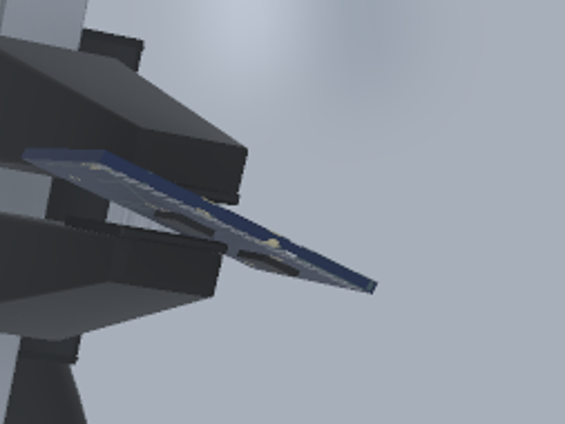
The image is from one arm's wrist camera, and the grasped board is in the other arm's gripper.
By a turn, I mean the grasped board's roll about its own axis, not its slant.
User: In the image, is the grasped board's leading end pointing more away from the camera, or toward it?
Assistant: toward
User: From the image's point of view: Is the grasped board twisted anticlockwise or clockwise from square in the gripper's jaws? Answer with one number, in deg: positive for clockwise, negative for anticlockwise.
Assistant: +14
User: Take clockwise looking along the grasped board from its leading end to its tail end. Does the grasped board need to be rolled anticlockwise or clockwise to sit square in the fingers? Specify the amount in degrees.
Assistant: anticlockwise, 14°
